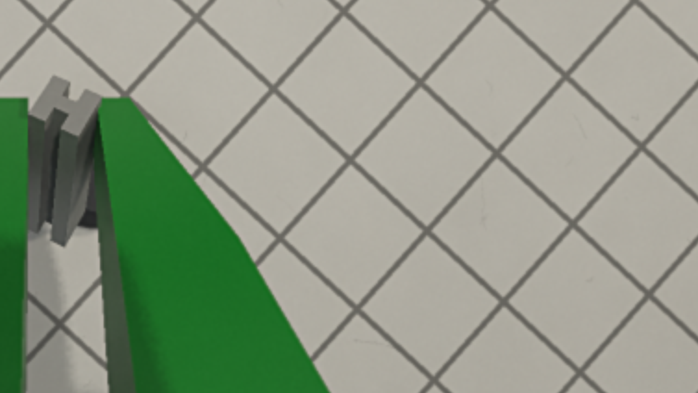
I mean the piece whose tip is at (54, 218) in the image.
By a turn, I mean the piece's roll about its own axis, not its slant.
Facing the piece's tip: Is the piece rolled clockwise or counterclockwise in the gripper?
Counterclockwise
